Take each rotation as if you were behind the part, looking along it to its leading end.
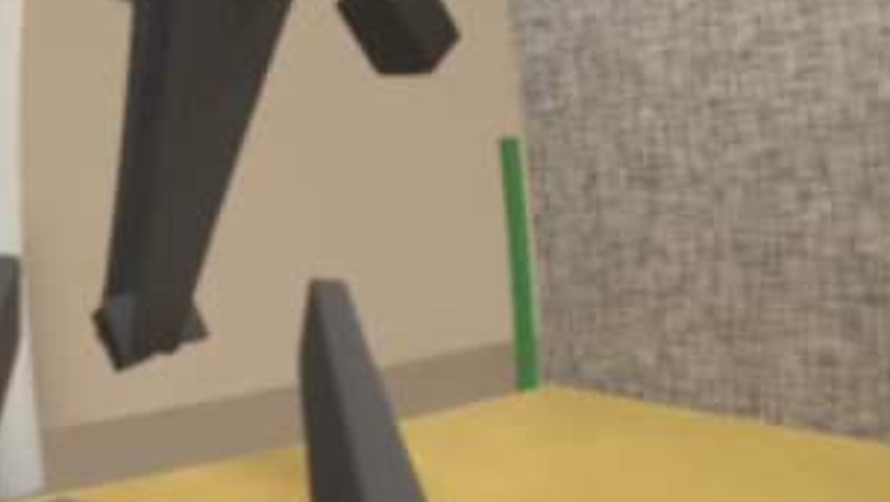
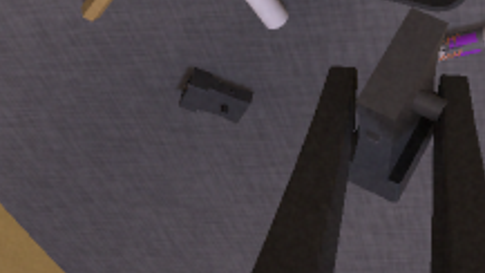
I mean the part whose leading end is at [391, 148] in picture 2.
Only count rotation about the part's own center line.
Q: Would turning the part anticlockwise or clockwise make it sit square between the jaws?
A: Anticlockwise

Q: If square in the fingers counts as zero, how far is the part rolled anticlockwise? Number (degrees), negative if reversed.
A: -22
